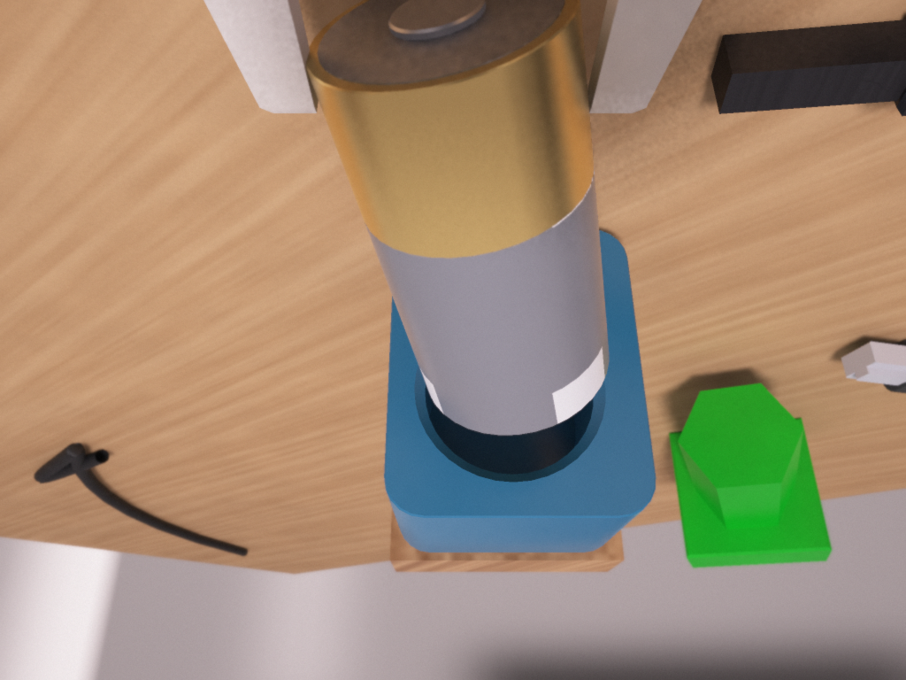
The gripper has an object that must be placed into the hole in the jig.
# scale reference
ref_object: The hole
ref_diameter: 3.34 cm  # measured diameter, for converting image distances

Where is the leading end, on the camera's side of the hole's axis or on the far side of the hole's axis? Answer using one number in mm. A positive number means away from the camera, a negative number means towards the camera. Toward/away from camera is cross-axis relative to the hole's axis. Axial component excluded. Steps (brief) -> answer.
Leading end at (515,360), hole at (509,387)
Gap along the axis ≈ 12.9 mm
Pushed straight in, it lands at (510,387)
Its miss has a component of 0.0 px towards the camera
Scale that way ≈ 4.73 px/mm
Offset = 0.0 / 4.73 = 0.0 mm
Answer: 0.0
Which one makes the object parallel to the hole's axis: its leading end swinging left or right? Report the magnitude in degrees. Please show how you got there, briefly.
Leading end at (515,360)
50 mm back along its center line: (457,105)
If it were straight, that would be at (550,181)
The difference has a component of 111.4 px left
At about 8.2 px/mm, that's 111.4 / 8.2 = 13.6 mm
Its tail end leans asin(13.6 / 50) = 16° that way, so its leading end points right
Answer: Left, 16°
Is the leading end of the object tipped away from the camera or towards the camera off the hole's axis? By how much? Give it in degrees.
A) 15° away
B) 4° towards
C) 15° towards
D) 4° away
C
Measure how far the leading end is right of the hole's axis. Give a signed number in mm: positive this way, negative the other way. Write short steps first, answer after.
Leading end at (515,360), hole at (509,387)
Gap along the axis ≈ 12.9 mm
Pushed straight in, it lands at (510,387)
Its miss has a component of 0.2 px right
Scale that way ≈ 5.13 px/mm
Offset = 0.2 / 5.13 = 0.0 mm
Answer: 0.0
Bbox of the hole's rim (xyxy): [425, 313, 595, 470]
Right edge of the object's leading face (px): (609,362)
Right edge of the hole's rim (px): (594,404)
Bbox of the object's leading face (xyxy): [426, 297, 609, 436]
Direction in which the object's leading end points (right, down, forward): [0.21, 0.68, 0.70]
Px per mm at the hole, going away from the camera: 4.7
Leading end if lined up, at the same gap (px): (515,360)
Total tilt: 22°
